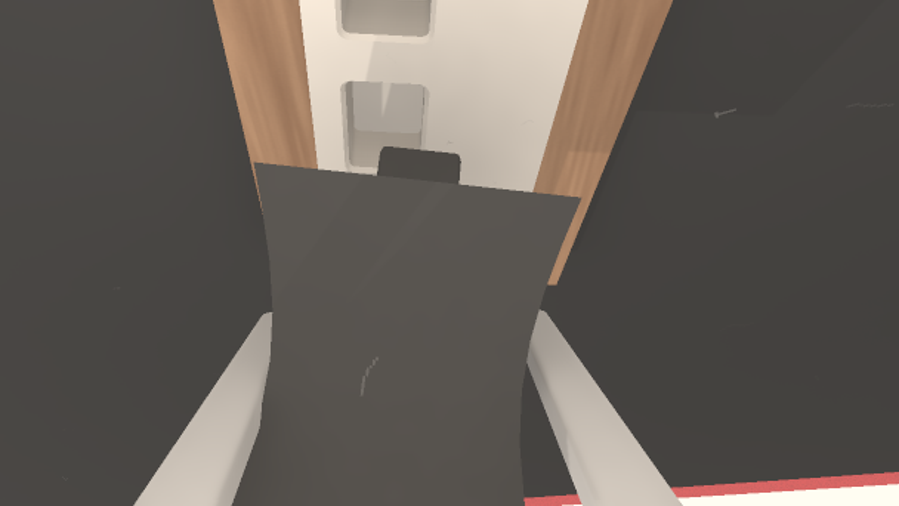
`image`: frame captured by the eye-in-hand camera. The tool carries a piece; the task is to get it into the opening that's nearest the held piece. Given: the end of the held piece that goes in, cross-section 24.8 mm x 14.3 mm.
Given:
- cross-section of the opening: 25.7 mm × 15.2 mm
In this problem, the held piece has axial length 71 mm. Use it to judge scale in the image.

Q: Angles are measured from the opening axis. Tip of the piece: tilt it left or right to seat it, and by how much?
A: Left by 3°
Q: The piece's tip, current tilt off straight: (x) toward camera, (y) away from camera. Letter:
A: x
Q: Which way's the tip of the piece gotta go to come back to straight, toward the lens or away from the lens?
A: Away
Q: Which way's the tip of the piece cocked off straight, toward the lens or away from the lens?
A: Toward
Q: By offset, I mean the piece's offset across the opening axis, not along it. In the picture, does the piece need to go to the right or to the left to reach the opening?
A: It needs to go to the left.
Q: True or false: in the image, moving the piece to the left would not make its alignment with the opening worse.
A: True
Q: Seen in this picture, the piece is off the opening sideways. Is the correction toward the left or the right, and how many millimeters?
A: Toward the left, 7.5 mm
